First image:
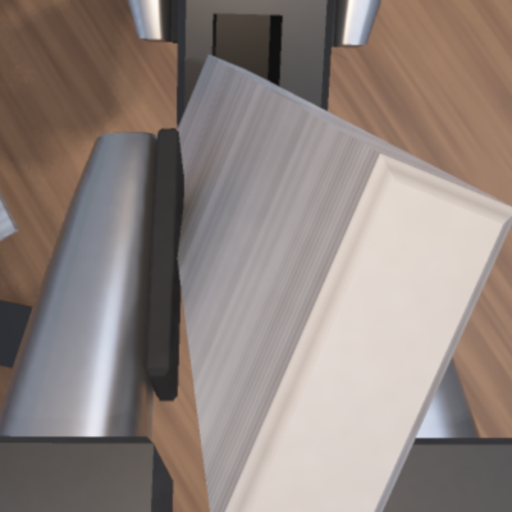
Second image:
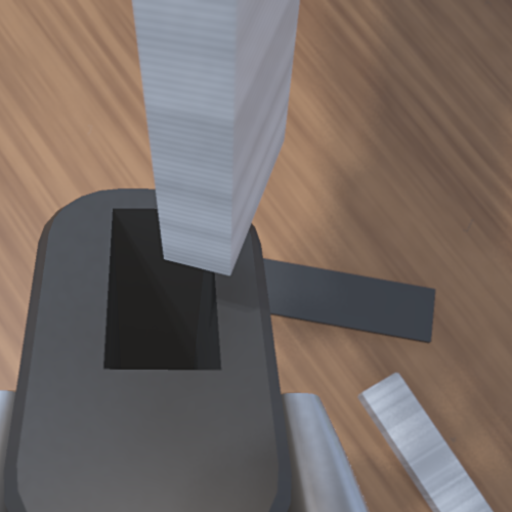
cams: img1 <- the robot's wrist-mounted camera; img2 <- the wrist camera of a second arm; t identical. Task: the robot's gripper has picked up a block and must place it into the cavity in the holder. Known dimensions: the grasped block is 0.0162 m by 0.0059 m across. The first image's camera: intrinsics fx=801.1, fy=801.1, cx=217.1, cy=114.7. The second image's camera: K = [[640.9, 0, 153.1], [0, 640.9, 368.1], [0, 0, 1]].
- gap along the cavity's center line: 6.8 mm
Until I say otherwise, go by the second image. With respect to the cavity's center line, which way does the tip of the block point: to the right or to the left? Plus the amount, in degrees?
right, 5.2°
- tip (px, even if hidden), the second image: (226, 202)
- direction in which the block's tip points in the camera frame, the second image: [0.09, 0.47, 0.88]
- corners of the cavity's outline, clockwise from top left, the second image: (112, 208), (210, 209), (221, 370), (103, 369)
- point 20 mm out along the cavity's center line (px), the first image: (248, 113)
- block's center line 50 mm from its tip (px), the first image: (250, 188)
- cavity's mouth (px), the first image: (245, 83)
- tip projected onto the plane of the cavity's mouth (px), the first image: (206, 104)
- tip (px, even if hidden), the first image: (205, 114)
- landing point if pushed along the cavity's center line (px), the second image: (219, 256)
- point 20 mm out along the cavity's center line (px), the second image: (168, 86)
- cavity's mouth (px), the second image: (161, 281)
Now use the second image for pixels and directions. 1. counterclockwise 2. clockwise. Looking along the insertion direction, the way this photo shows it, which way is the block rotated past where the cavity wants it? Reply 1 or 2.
2
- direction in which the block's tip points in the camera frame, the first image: [-0.09, -0.12, 0.99]
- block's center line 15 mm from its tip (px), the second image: (228, 51)
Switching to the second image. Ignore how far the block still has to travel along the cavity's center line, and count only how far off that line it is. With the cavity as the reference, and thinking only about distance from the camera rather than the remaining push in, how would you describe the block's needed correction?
Closer to the camera
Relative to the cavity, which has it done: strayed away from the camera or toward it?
away
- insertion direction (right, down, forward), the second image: [-0.01, 0.57, 0.82]
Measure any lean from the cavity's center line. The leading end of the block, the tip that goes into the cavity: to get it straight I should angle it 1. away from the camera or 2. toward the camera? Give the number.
2
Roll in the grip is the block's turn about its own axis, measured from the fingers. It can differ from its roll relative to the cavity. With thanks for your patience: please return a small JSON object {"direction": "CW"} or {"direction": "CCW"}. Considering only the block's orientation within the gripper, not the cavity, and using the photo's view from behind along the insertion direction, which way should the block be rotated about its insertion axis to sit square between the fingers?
{"direction": "CCW"}
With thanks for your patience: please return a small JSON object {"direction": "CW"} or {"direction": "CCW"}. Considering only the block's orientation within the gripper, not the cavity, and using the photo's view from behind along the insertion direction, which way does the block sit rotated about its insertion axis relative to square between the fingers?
{"direction": "CW"}
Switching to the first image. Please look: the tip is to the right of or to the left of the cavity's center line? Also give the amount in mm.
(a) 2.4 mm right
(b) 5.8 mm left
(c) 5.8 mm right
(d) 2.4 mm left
b
